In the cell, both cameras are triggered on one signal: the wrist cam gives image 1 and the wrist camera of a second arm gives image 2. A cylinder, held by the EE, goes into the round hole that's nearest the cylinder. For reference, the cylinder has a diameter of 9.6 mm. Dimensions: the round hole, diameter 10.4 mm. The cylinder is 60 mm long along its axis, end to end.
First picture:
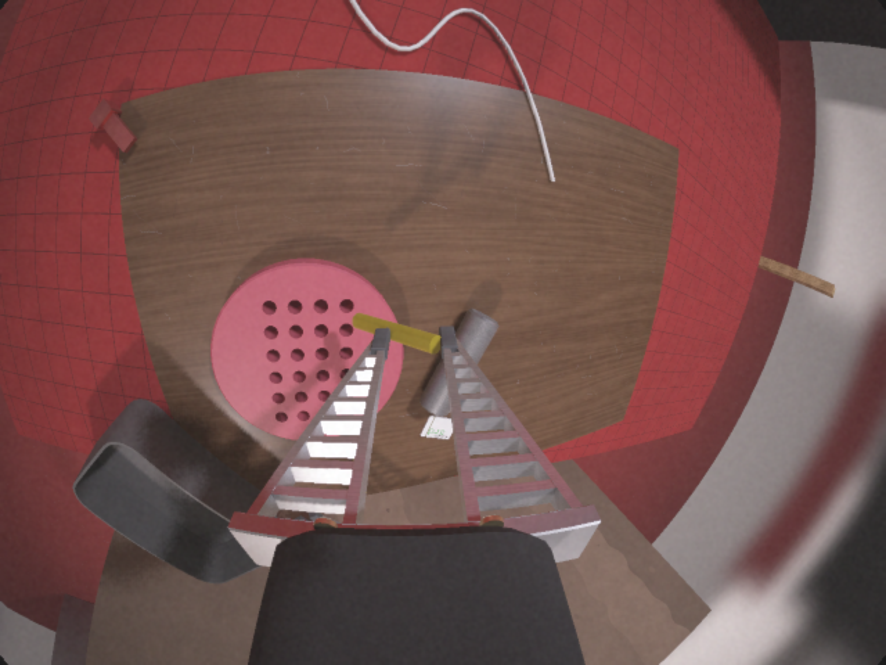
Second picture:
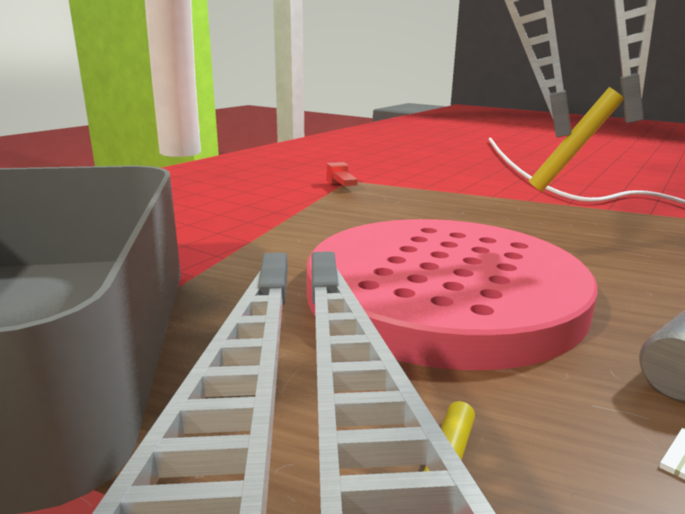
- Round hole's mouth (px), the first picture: (346, 306)
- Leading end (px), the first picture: (358, 320)
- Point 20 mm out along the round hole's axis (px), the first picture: (349, 316)
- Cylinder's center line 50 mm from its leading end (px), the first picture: (420, 340)
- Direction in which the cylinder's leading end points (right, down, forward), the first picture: [-0.79, -0.22, 0.57]
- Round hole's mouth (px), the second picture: (519, 245)
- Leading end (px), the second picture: (535, 185)
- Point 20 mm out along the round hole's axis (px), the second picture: (524, 212)
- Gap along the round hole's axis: 34.9 mm
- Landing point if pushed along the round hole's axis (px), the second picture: (526, 245)
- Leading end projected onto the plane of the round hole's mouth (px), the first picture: (352, 302)

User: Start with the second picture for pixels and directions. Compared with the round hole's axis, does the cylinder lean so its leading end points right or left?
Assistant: Left
